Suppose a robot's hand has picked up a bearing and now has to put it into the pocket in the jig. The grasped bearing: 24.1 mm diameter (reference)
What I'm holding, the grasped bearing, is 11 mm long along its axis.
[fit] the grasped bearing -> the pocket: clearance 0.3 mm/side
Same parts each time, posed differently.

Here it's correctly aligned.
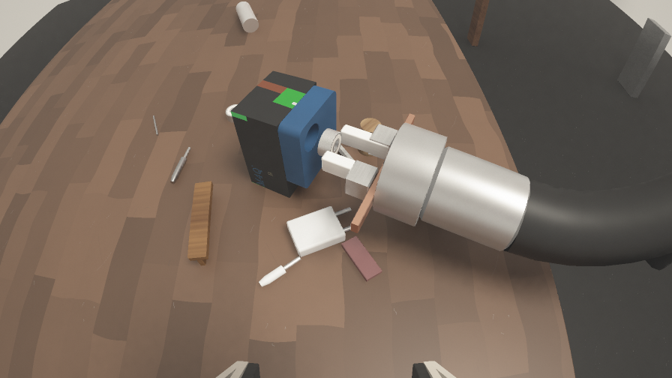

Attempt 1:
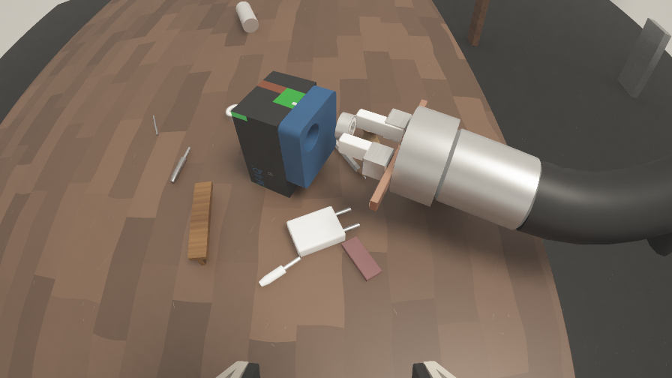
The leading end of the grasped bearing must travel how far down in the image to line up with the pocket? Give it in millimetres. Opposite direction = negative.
17.3

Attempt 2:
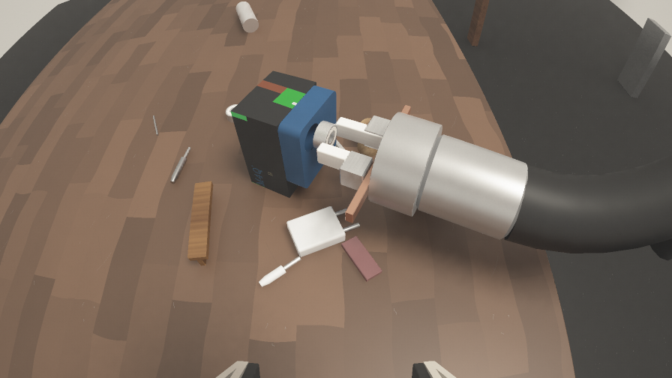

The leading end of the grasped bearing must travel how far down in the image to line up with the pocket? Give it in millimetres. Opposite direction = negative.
4.8

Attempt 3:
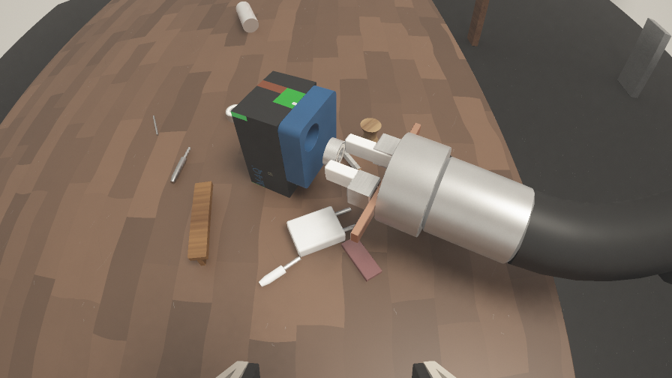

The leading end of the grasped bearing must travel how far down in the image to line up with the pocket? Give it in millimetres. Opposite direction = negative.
-6.0

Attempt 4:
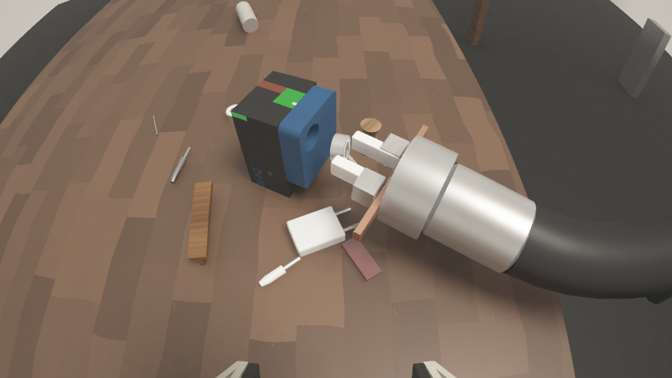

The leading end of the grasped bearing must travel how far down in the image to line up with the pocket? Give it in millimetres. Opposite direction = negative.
-1.6

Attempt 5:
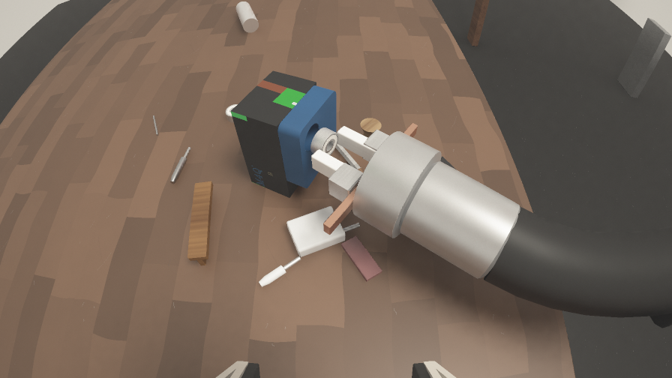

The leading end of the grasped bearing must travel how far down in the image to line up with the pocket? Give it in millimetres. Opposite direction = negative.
-0.2

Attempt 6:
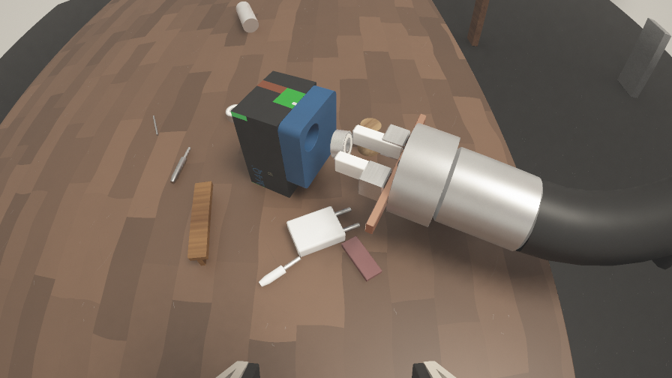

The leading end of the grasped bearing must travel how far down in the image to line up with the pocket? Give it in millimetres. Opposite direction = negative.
1.5

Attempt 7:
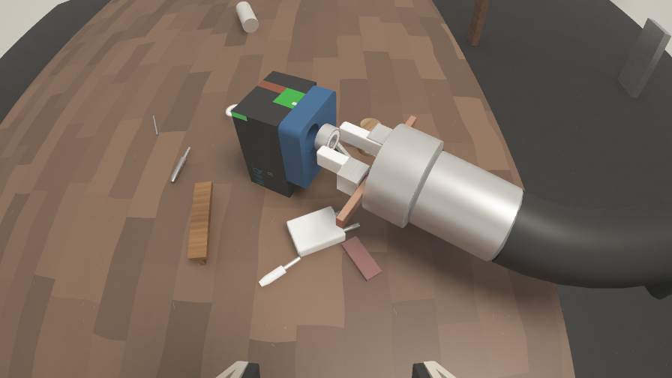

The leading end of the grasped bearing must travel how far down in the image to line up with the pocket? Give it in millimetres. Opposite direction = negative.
3.6
